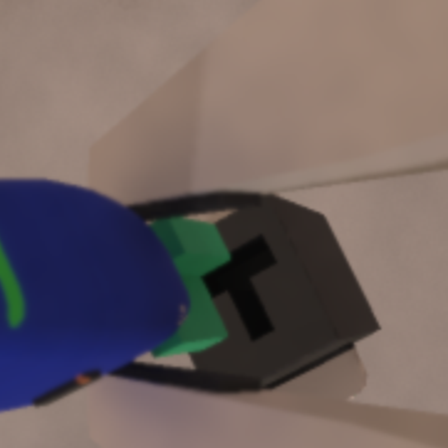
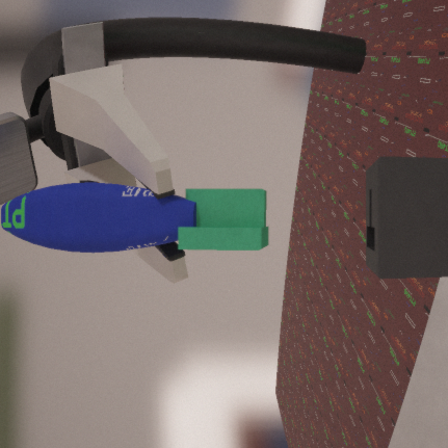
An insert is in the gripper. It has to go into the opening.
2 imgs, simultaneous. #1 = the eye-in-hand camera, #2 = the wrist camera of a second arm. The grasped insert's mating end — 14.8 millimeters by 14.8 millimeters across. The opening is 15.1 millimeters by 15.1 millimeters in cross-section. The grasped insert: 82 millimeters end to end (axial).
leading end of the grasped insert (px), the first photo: (194, 295)
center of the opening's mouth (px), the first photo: (243, 295)
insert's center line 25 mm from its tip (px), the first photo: (128, 296)
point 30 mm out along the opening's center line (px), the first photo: (186, 295)
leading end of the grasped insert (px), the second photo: (265, 218)
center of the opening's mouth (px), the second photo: (370, 218)
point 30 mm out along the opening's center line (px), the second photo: (251, 218)
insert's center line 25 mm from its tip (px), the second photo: (171, 218)
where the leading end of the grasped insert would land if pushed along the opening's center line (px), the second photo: (370, 218)
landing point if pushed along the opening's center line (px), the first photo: (244, 295)
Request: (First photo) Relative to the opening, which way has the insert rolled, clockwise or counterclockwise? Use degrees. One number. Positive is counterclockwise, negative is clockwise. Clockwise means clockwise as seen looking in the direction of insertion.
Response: 0
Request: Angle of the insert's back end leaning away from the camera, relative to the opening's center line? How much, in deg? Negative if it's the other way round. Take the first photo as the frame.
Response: 0
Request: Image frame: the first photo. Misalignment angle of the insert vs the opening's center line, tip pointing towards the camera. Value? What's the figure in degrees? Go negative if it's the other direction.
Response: 0
